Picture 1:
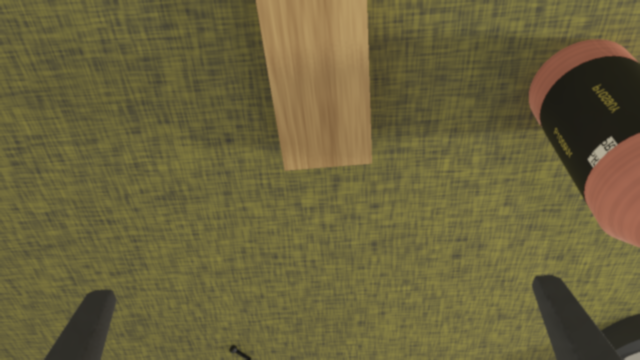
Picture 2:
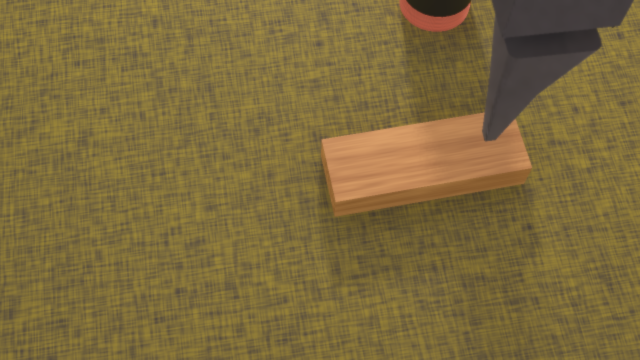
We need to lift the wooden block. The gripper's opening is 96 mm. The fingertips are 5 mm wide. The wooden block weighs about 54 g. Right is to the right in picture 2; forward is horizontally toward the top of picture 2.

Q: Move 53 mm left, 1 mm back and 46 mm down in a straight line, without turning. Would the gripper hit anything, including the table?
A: No
